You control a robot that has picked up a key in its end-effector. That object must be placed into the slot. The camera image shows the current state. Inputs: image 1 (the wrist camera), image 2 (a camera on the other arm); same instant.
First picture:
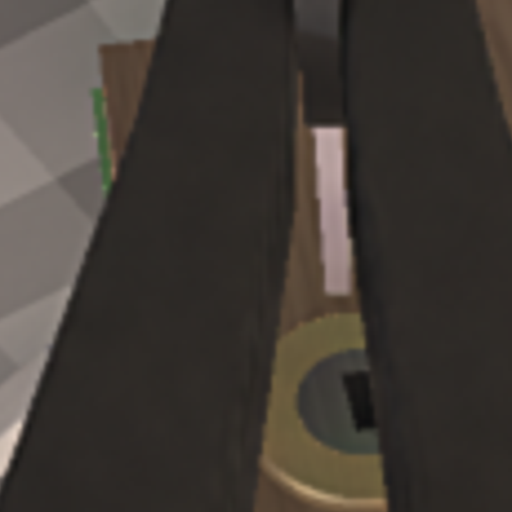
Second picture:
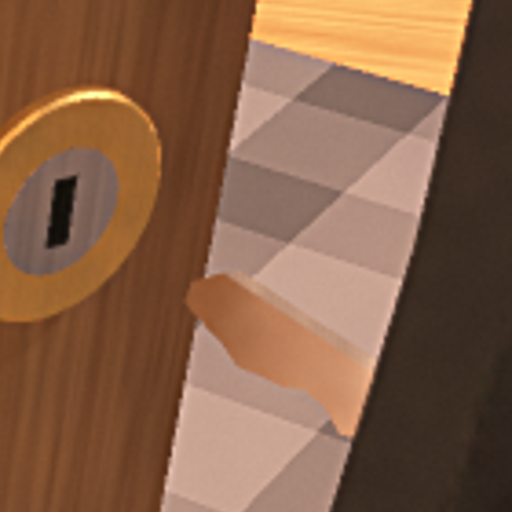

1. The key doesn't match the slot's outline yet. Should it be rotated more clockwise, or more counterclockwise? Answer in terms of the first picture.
It should be rotated more counterclockwise.
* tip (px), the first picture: [338, 285]
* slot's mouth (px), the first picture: [361, 400]
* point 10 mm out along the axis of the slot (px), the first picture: [362, 331]
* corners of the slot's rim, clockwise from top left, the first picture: [340, 374], [366, 369], [382, 428], [356, 432]
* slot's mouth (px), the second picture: [61, 212]
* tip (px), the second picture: [196, 291]
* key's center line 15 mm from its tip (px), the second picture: [317, 373]
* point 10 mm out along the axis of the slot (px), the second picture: [128, 261]
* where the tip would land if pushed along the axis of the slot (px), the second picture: [81, 206]
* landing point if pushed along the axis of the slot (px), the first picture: [338, 404]
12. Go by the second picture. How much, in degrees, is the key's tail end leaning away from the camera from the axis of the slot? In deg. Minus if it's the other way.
2
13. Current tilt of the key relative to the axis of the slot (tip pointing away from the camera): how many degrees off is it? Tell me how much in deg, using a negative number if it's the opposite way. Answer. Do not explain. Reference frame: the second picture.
-2
